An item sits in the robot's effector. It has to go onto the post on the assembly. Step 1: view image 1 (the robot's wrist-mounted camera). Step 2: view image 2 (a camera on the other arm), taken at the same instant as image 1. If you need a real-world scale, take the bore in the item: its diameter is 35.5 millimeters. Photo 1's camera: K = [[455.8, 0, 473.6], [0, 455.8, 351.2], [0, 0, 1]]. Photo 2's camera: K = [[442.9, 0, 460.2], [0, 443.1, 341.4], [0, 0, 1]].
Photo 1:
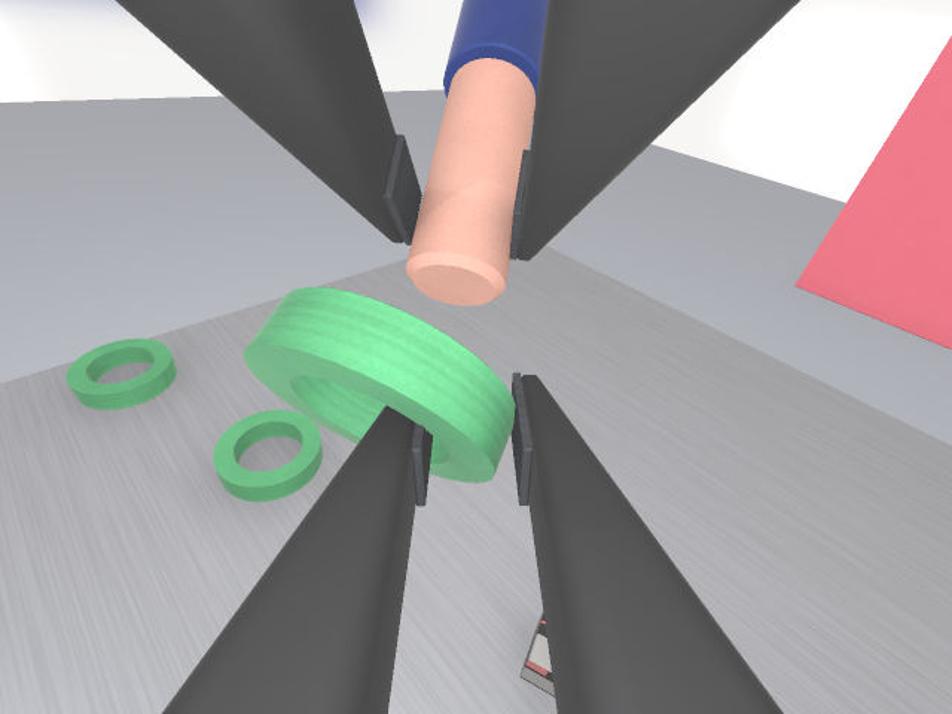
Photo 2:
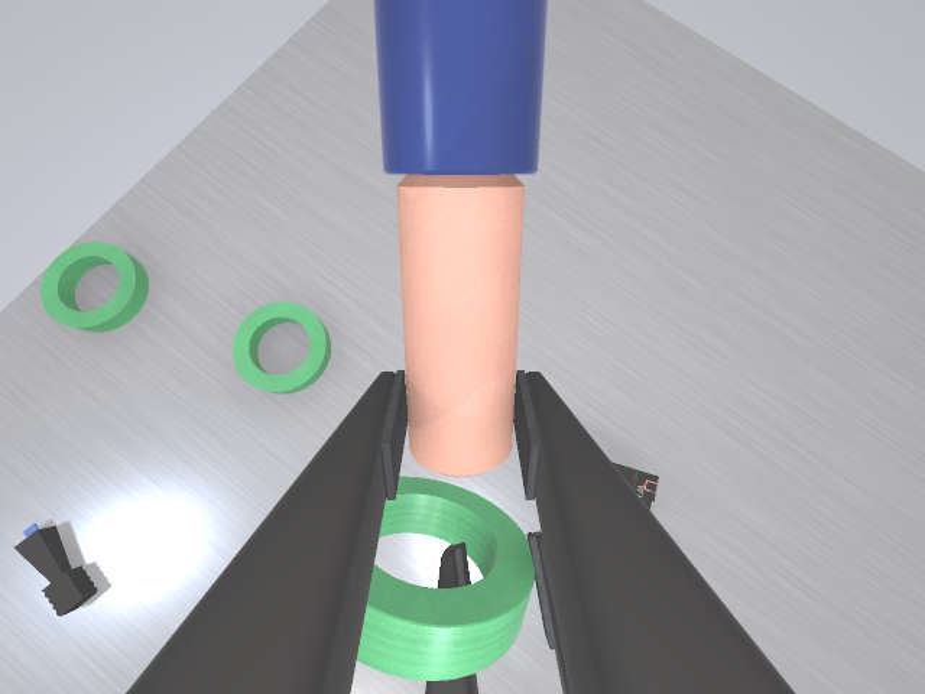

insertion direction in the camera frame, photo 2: [0.00, -0.93, -0.36]
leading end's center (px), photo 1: (398, 371)
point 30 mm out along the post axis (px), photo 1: (428, 411)

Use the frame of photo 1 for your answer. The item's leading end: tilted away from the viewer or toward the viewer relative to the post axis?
away

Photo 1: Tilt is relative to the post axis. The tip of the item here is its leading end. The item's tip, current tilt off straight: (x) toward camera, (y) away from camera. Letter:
y
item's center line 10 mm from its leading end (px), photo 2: (421, 568)
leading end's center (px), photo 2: (428, 534)
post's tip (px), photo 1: (453, 287)
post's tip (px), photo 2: (460, 450)
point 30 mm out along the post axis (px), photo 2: (460, 548)
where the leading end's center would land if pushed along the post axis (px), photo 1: (419, 277)
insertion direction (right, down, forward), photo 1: [0.17, -0.93, 0.32]

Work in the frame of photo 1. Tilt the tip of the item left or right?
Left
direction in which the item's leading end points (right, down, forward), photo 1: [0.38, -0.81, 0.44]
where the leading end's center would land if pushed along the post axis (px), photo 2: (426, 456)

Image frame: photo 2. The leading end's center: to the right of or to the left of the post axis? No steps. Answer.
left

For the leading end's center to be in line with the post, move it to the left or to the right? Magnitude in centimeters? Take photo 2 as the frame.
right, 0.8 cm
